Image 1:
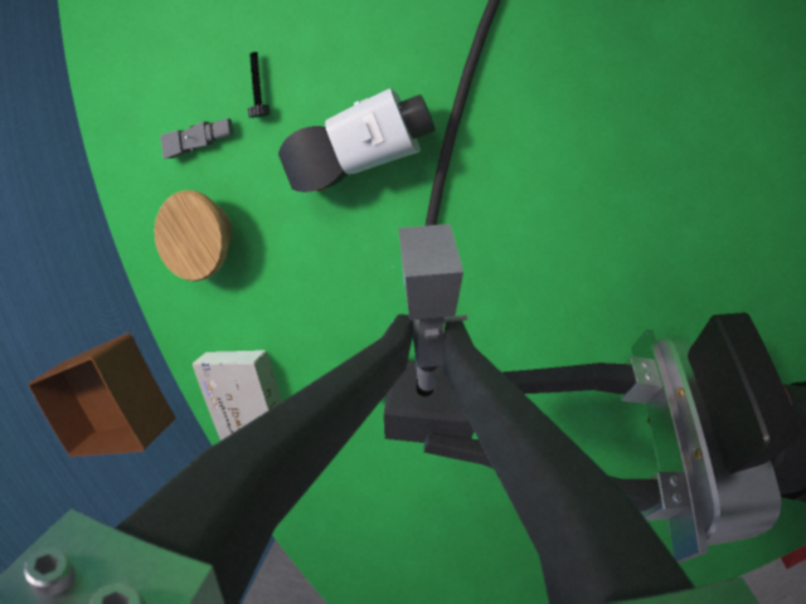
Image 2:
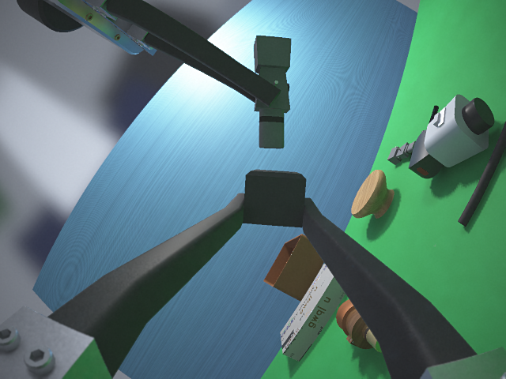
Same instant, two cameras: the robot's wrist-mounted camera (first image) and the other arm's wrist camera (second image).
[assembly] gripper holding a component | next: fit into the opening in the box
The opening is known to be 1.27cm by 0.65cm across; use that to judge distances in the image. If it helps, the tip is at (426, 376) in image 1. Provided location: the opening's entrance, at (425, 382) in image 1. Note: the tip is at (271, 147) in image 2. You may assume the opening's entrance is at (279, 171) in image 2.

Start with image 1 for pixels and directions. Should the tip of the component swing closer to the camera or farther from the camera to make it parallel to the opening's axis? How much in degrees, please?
3 degrees closer
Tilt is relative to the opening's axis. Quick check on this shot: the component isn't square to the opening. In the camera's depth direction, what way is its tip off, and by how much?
Away from the camera, 3°
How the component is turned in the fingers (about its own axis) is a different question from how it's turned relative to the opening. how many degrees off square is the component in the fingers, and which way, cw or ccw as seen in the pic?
12° ccw
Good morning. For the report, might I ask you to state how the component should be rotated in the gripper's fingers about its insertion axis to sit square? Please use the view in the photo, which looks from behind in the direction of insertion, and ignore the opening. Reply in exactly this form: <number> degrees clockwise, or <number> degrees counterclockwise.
12 degrees clockwise
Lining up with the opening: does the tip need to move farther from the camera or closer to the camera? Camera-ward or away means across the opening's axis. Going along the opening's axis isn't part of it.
Farther
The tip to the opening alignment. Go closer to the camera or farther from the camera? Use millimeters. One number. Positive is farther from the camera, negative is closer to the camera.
5
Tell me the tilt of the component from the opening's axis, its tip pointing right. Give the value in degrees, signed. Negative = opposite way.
2
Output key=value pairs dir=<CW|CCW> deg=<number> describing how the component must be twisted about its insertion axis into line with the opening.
dir=CW deg=12
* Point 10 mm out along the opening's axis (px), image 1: (427, 366)
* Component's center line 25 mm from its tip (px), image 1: (427, 331)
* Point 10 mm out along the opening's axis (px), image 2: (281, 151)
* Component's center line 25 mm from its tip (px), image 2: (271, 98)
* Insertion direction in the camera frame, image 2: [-0.06, 0.99, 0.10]
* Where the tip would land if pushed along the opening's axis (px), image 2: (270, 170)
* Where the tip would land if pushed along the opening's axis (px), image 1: (424, 393)
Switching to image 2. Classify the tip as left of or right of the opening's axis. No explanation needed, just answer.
Left
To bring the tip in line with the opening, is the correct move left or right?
Right
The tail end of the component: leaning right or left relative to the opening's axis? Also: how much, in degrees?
3 degrees left
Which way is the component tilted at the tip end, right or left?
Right
